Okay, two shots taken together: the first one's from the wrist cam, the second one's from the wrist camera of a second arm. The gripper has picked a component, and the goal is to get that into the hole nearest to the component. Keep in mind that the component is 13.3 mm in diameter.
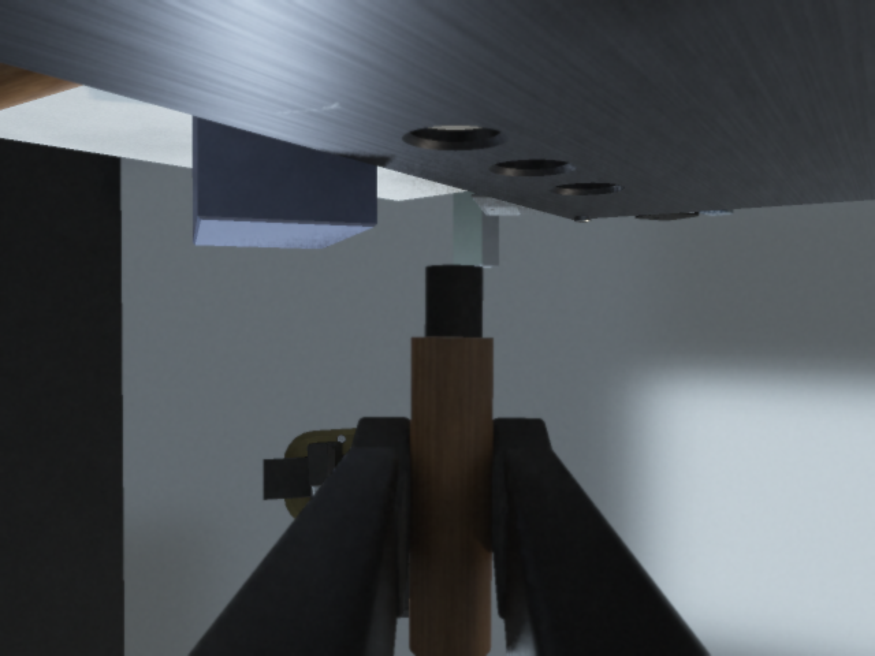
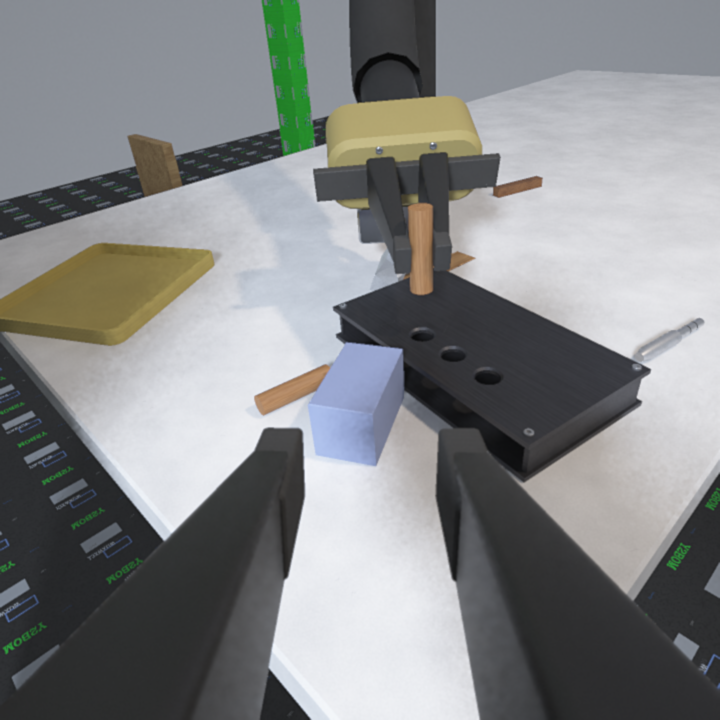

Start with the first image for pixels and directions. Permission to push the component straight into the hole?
Yes. It's lined up and straight, so slide it straight in.
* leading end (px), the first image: (452, 337)
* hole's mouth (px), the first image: (455, 139)
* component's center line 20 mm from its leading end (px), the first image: (451, 461)
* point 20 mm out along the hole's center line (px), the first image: (454, 264)
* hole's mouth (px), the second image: (422, 334)
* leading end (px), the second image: (421, 289)
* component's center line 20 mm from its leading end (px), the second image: (421, 258)
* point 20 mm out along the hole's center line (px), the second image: (422, 306)
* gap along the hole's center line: 31.8 mm
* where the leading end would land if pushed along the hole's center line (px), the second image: (421, 334)
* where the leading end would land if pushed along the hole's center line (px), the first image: (453, 139)
